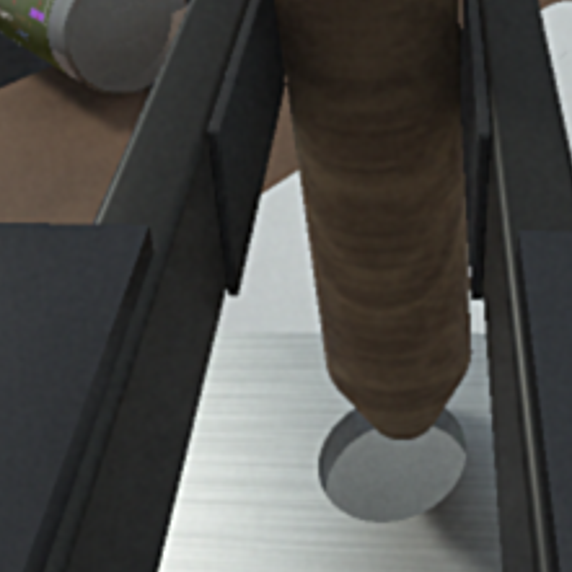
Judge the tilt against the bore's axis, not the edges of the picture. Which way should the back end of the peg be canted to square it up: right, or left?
It should be canted left.
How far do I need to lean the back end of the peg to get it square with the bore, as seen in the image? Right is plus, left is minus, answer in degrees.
-4°
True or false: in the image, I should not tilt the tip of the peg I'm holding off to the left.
True
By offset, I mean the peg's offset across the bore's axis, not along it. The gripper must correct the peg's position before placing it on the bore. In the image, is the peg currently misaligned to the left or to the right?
To the right
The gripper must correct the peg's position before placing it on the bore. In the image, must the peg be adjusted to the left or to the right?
To the left
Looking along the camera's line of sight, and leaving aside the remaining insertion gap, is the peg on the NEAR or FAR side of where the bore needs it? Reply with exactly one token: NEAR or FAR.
FAR
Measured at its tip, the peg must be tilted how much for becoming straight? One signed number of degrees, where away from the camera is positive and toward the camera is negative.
-7°
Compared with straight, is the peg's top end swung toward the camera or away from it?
The top end is swung toward the camera.
